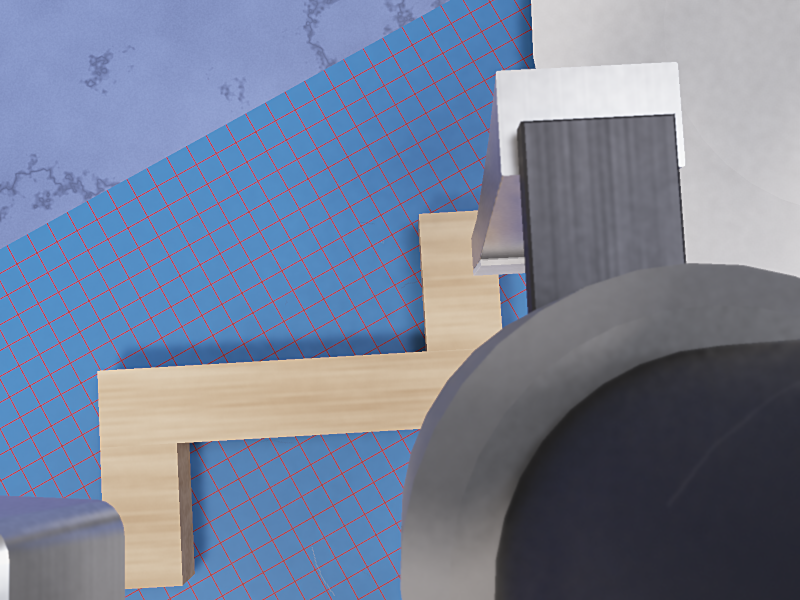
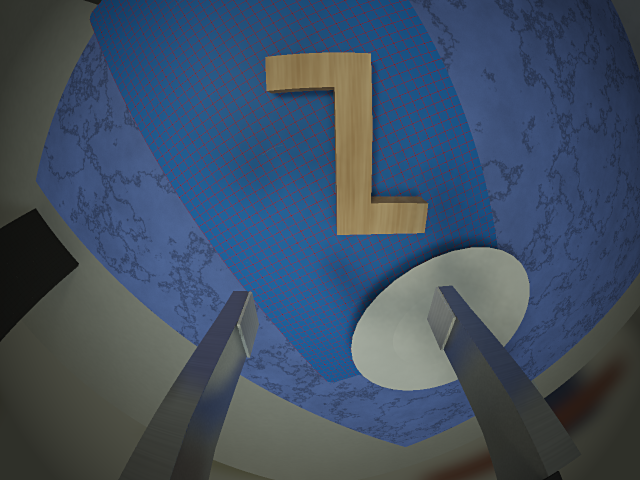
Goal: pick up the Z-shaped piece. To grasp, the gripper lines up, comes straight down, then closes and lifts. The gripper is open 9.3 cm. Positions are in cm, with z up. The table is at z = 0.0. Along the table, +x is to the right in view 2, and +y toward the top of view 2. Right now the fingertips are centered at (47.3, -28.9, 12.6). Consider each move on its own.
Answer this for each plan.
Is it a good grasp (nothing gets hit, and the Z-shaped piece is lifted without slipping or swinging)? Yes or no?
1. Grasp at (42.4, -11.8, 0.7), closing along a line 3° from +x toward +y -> No
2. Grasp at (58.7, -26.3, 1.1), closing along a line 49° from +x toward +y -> No
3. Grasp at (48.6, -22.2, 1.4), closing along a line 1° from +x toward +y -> Yes
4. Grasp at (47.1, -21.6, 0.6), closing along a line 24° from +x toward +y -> Yes
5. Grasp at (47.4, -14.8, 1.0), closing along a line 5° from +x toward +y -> No
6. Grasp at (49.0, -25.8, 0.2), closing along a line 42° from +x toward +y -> Yes
